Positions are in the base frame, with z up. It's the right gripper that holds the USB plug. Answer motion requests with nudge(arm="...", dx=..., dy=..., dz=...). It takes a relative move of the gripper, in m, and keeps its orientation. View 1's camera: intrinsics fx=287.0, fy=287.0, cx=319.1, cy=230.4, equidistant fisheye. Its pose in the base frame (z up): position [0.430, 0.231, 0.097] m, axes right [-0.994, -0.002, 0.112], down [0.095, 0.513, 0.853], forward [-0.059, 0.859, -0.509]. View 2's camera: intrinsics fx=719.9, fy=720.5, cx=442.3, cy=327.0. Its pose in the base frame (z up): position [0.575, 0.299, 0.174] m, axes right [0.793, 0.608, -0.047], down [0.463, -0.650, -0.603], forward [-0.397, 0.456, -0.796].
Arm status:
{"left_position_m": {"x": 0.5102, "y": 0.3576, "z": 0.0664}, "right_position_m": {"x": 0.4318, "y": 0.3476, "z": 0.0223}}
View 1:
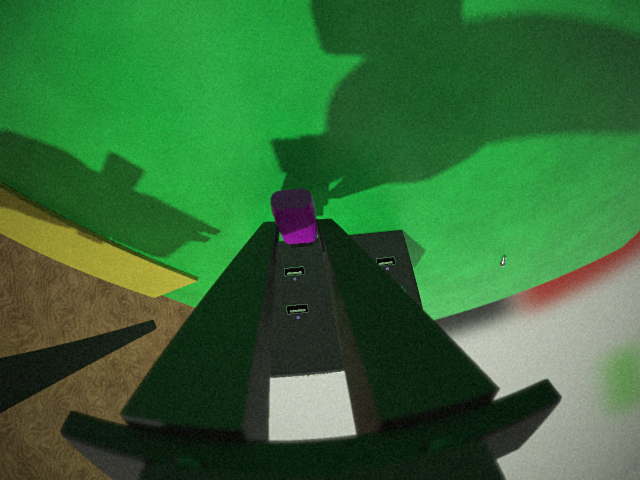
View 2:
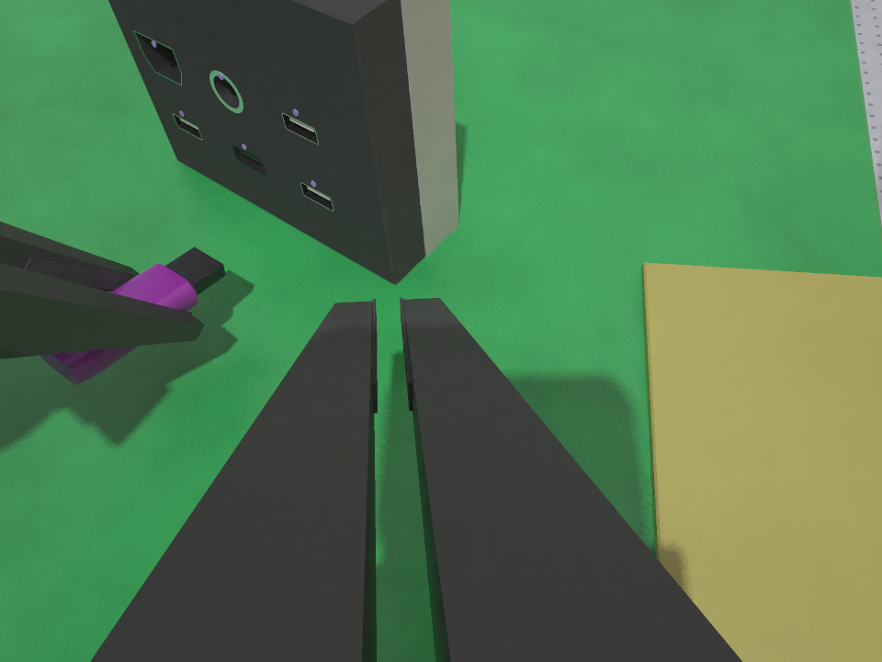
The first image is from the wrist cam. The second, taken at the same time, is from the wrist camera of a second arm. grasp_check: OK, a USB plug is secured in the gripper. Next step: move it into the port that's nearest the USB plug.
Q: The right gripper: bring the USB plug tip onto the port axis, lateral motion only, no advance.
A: nudge(arm="right", dx=0.0070, dy=0.0000, dz=-0.0001)

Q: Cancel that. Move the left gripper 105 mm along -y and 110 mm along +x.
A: nudge(arm="left", dx=0.1100, dy=-0.1050, dz=0.0000)
